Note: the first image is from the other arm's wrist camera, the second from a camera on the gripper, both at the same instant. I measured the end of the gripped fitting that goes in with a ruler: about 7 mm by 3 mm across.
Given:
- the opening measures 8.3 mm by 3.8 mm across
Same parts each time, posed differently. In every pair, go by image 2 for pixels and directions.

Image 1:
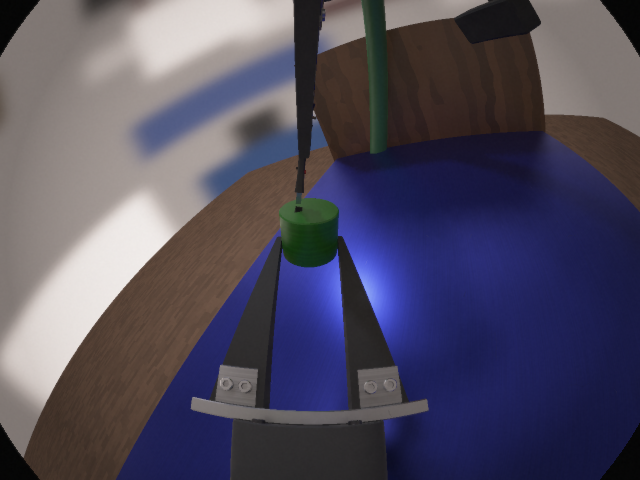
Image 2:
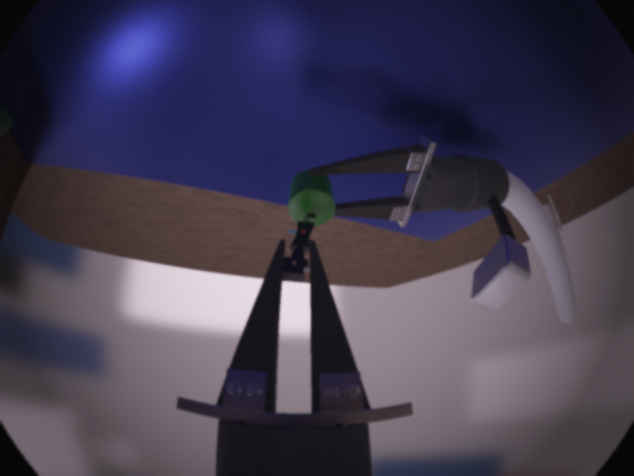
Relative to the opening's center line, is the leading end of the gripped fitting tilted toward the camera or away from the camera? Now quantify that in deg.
away, 7°
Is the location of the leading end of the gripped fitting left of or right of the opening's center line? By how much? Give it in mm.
left, 2.8 mm
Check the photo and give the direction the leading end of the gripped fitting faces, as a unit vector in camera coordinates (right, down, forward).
[0.12, -0.64, 0.76]
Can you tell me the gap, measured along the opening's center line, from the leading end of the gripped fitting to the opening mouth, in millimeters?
2.8 mm

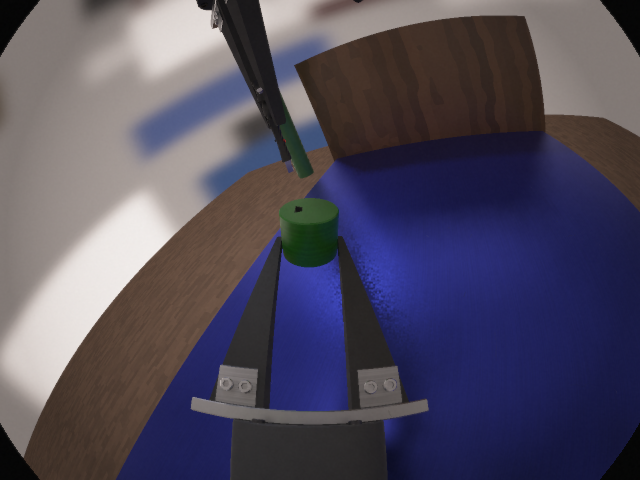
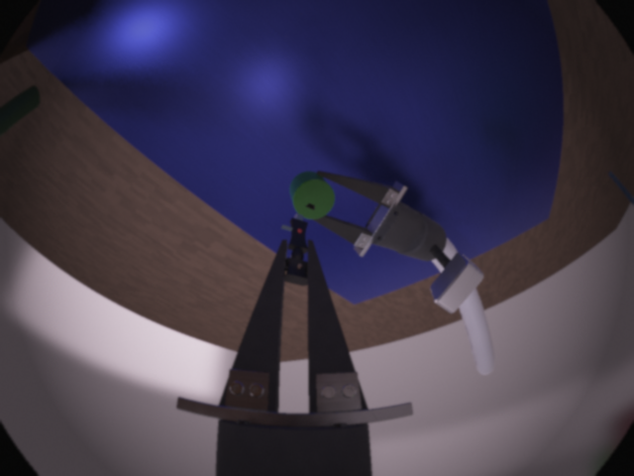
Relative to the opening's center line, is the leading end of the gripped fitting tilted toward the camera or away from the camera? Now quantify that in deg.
toward, 10°
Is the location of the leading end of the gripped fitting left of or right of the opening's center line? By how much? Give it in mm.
left, 11.0 mm
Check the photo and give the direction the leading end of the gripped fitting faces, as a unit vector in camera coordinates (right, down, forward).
[-0.03, -0.70, 0.71]
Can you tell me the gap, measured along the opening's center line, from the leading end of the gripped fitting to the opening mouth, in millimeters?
19.4 mm

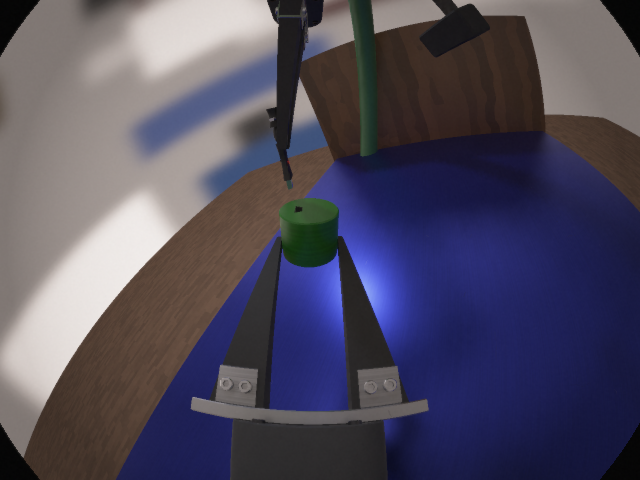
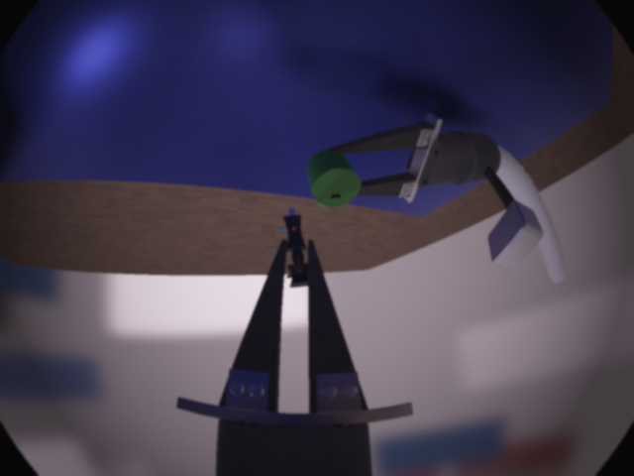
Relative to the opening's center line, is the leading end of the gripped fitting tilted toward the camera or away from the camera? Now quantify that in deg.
toward, 9°
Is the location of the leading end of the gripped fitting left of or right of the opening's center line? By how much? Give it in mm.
left, 32.7 mm
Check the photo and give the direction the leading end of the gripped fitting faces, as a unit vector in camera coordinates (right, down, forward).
[-0.17, -0.84, 0.51]
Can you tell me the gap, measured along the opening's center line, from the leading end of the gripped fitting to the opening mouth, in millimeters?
1.6 mm

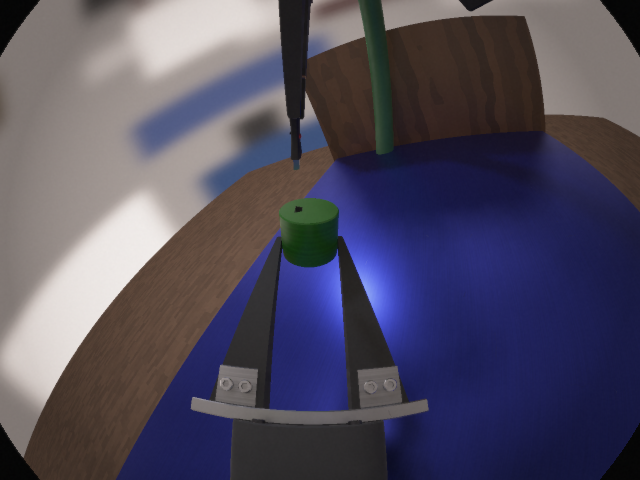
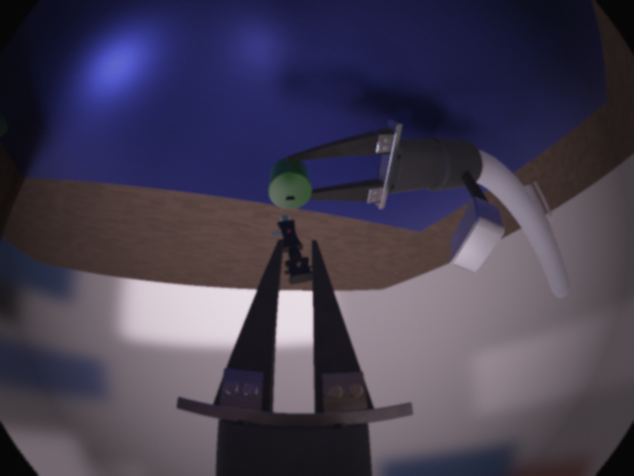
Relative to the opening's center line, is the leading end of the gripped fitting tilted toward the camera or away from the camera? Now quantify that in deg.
away, 1°
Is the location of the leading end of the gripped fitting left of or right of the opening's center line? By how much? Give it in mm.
left, 4.7 mm
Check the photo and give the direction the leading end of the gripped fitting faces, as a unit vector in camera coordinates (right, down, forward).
[-0.27, -0.67, 0.69]
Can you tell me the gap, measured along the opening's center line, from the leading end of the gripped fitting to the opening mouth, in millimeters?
23.2 mm

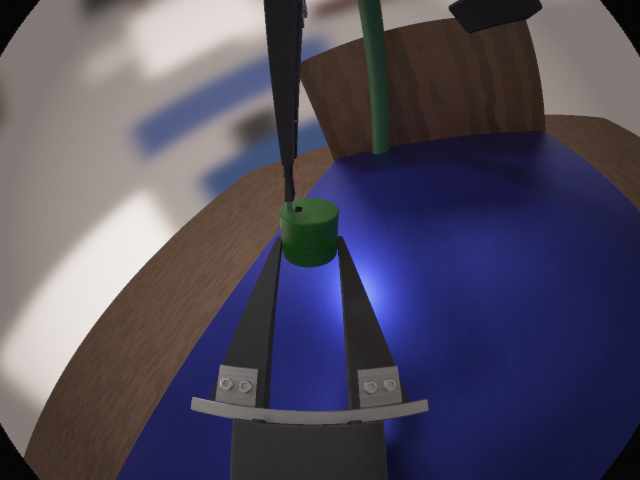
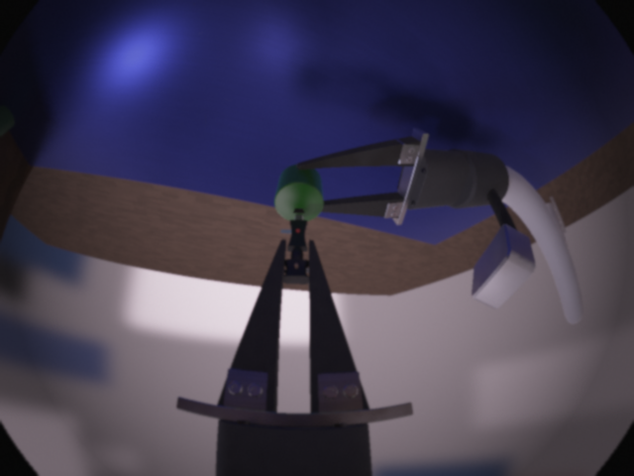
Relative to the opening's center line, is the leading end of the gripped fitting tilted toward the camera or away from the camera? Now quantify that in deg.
0°
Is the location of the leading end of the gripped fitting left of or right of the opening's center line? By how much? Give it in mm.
right, 0.3 mm
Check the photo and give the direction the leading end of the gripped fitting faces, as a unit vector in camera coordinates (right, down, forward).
[-0.03, -0.70, 0.72]
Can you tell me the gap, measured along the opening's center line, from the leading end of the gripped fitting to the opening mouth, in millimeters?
0.2 mm

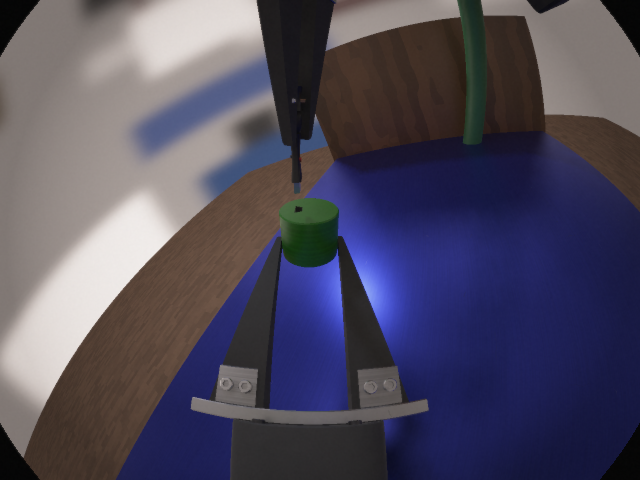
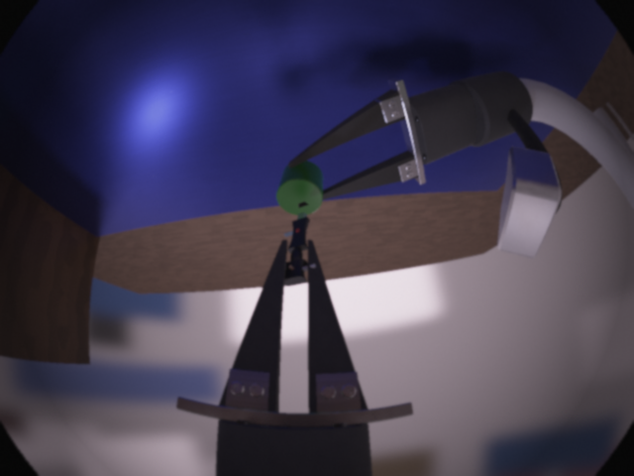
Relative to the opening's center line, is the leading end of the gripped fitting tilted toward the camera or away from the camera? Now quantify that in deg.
0°
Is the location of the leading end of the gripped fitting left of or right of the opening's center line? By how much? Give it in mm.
right, 0.3 mm
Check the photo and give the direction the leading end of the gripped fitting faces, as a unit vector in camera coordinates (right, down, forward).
[0.04, -0.74, 0.67]
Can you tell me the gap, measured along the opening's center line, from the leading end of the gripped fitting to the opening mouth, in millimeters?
10.9 mm
